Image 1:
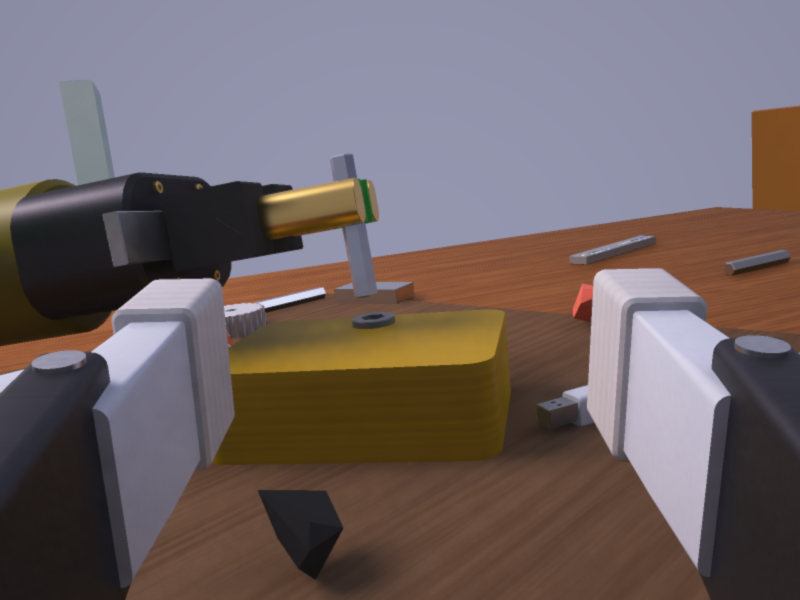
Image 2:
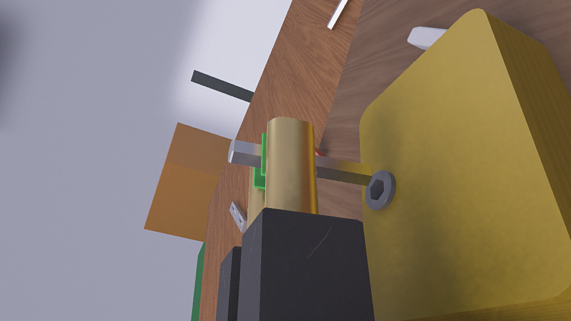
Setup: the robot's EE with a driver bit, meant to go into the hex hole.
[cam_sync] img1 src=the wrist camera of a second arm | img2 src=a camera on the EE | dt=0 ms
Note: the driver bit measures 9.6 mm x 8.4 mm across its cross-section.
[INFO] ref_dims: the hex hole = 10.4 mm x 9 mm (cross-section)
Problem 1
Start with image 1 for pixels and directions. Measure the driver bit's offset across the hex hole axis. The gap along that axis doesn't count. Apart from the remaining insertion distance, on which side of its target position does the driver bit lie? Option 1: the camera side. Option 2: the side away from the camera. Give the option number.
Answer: 1

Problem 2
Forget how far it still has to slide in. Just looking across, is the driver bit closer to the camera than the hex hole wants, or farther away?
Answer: closer

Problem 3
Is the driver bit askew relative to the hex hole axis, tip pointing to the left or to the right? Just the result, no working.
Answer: right

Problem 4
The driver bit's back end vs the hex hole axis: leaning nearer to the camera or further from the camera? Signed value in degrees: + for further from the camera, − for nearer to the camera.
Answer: 6

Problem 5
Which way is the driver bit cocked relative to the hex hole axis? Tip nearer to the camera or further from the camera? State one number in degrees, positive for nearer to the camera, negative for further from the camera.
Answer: 6

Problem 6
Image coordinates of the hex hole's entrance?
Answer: [373, 317]

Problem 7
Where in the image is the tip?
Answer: [366, 296]

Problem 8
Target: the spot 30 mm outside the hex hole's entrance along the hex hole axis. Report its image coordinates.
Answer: [364, 244]

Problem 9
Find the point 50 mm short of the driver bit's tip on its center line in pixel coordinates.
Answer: [343, 170]

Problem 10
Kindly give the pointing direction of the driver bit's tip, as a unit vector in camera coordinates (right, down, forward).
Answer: [0.17, 0.98, 0.09]

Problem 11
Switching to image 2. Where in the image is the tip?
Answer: [367, 175]

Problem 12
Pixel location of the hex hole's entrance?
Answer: [376, 189]

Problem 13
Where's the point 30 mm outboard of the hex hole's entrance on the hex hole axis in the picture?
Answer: [315, 169]

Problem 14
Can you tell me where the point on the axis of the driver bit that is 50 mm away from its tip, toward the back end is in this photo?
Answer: [246, 154]

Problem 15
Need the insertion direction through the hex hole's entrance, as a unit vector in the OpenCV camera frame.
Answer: [0.90, 0.29, 0.31]

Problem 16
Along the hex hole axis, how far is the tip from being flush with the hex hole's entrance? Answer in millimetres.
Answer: 10 mm

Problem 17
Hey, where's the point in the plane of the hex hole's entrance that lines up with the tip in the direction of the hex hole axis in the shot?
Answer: [387, 182]

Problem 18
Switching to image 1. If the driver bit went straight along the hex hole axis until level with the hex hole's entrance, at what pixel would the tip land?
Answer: [369, 321]
